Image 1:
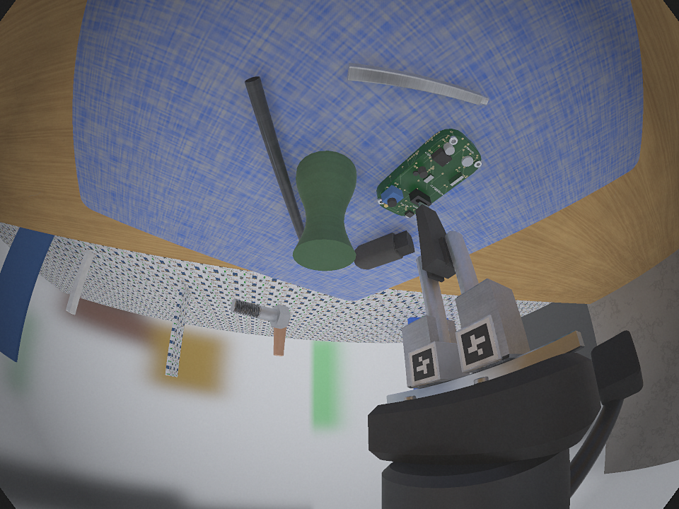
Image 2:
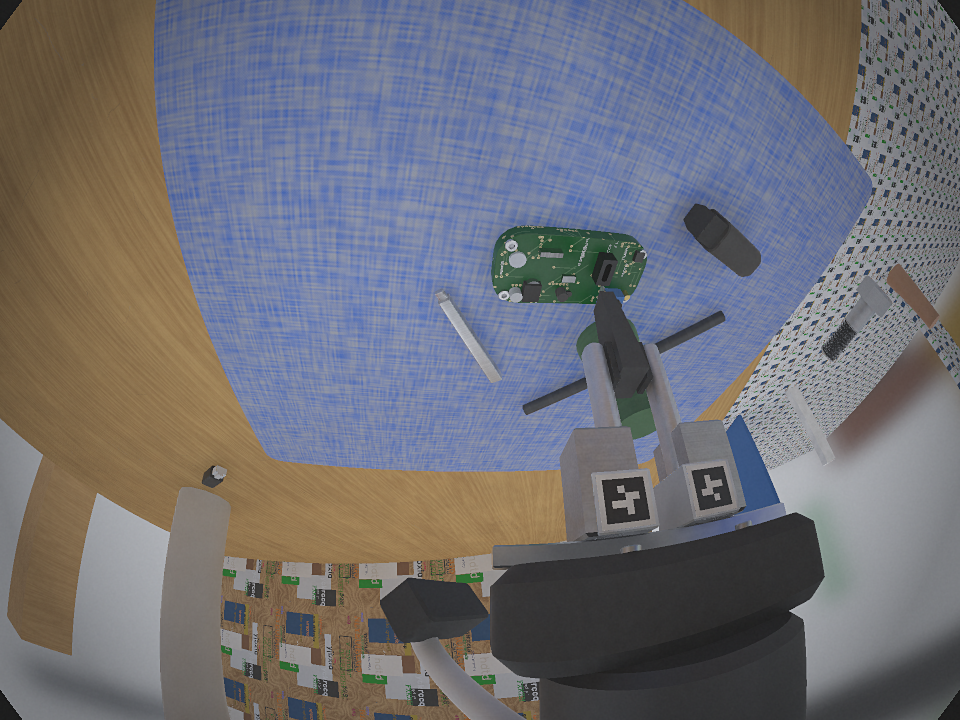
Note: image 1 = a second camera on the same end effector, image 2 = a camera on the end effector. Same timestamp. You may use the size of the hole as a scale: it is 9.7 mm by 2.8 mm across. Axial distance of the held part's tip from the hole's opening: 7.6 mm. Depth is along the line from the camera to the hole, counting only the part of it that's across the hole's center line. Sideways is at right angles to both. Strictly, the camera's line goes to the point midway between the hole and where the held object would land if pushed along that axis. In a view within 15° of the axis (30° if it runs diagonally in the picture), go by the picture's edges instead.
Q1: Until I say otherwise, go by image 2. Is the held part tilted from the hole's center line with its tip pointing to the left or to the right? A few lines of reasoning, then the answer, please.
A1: Tip at (600,292)
30 mm back along its center line: (617,347)
If it were straight, that would be at (626,343)
The difference has a component of 9.8 px to the left
At about 2.62 px/mm, that's 9.8 / 2.62 = 3.7 mm
Its back end leans asin(3.7 / 30) = 7° that way, so its tip points to the right
So: right
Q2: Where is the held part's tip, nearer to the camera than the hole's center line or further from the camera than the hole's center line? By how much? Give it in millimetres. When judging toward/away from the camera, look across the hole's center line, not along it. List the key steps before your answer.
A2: Image 2: tip at (600,292), hole at (606,273)
Image 1: tip at (423,204), hole at (421,202)
Let g be the gap along the axis, d the offset away from image 2's camera, and s the offset to the right in image 2
s ≈ -6.8 mm
In image 2 it looks 5.7 mm out along the axis: 0.68 g + 0.74 d + 0.02 s = 5.7
In image 1 it looks 1.6 mm out along the axis: 0.77 g - 0.18 d + 0.61 s = 1.6
Solving: g = 7.7 mm, d = 0.8 mm
So: further, 0.8 mm
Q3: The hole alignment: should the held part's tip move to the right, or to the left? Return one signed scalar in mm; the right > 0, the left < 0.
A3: +6.8
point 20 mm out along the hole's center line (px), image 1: (427,228)
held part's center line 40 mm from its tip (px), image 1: (440,258)
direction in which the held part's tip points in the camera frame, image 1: [0.00, -0.80, 0.60]
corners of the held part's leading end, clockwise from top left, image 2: (600,285), (604,286), (599,299), (596,299)
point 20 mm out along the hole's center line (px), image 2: (624,302)
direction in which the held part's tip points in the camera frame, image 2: [0.00, -0.80, 0.60]
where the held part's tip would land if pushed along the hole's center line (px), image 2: (594,282)
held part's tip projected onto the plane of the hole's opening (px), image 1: (421,195)
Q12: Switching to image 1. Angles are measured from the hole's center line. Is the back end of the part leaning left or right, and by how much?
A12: Right, 2°
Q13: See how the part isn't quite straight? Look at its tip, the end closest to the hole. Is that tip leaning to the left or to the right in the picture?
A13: Left
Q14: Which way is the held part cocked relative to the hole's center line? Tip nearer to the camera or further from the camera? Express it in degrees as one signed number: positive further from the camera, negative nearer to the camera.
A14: +7
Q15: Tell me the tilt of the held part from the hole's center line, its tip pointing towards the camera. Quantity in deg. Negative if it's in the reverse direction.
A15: -7
